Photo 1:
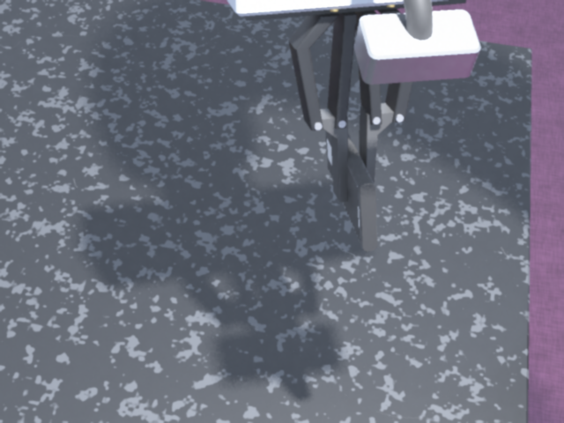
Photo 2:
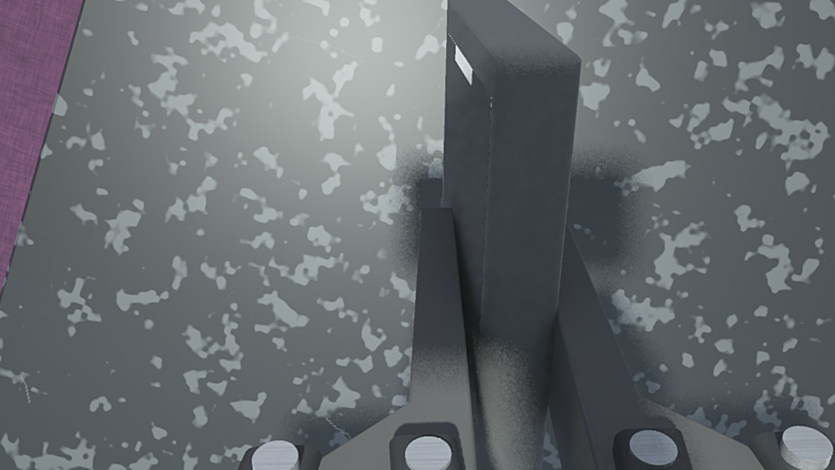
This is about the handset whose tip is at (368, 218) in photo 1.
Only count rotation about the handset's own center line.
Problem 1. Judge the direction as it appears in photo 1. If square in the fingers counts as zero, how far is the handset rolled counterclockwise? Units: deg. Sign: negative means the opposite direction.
+5
